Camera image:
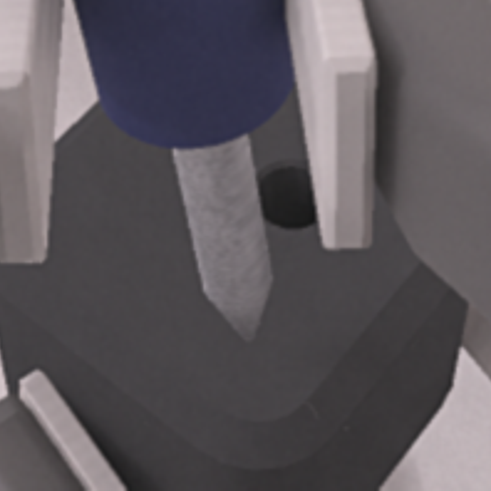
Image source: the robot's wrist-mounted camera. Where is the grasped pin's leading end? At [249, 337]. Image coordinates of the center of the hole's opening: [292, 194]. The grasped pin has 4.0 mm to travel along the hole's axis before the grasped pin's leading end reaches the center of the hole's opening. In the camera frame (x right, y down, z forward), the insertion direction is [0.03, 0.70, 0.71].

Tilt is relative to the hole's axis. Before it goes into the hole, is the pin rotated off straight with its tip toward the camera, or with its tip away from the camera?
It's rotated with its tip toward the camera.
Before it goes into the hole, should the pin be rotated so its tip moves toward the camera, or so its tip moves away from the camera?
It should be rotated so its tip moves away from the camera.
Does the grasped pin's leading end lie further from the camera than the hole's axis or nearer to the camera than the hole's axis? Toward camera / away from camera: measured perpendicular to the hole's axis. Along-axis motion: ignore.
nearer
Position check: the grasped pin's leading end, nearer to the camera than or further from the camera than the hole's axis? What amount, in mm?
14.8 mm nearer
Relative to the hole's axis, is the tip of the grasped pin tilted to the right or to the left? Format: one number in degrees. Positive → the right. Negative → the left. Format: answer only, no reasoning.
7
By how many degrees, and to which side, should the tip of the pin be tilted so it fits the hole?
7° to the left
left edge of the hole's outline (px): [255, 193]
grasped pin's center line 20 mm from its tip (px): [214, 163]
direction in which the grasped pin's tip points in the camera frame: [0.14, 0.74, 0.66]
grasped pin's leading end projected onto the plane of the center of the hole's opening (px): [248, 364]
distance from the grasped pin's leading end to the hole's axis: 15.1 mm
